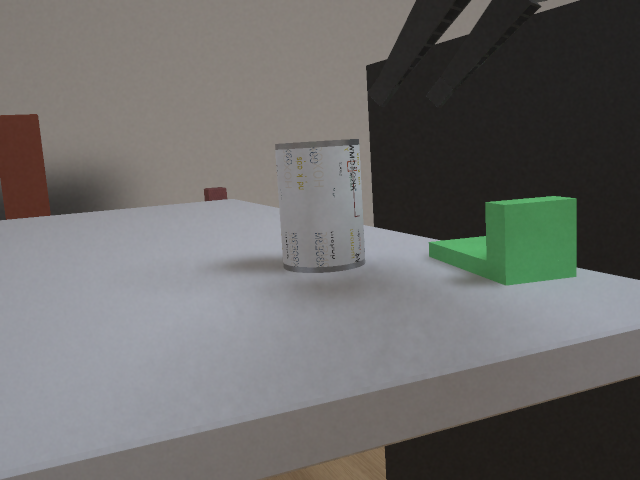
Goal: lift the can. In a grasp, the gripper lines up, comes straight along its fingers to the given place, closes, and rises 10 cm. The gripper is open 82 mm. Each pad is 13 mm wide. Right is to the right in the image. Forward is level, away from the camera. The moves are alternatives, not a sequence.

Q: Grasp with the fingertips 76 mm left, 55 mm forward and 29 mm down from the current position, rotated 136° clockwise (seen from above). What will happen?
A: It's held firmly, and lifts cleanly.

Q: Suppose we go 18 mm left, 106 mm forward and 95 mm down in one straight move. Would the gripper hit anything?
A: Yes

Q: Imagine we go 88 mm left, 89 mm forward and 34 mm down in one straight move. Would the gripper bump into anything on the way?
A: Yes.
